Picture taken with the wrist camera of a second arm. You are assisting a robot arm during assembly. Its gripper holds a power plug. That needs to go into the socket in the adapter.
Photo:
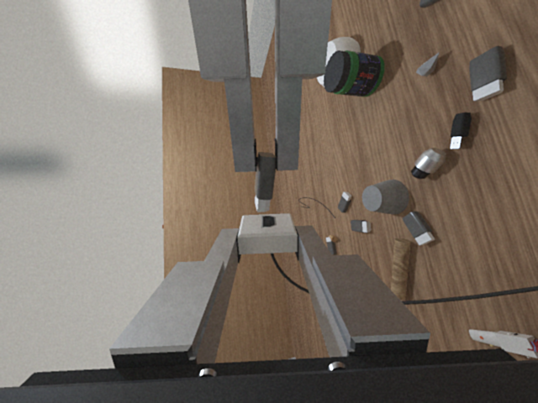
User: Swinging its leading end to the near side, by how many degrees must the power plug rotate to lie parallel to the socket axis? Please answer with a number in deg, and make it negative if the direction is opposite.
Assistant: 0
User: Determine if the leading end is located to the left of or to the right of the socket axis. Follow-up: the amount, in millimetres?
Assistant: 4.8 mm left
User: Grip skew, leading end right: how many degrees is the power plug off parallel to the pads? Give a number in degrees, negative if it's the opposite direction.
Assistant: -7
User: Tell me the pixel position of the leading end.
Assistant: (261,207)
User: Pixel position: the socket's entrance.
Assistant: (268,221)
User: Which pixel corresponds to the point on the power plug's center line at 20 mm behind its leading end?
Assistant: (264,182)
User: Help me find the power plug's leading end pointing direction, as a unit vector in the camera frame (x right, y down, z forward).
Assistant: [-0.10, 0.92, 0.37]
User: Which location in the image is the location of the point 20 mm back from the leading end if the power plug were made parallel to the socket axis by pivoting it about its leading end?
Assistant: (260,182)
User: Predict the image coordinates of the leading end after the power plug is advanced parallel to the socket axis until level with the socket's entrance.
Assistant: (262,221)
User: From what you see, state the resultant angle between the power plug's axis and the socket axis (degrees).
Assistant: 8
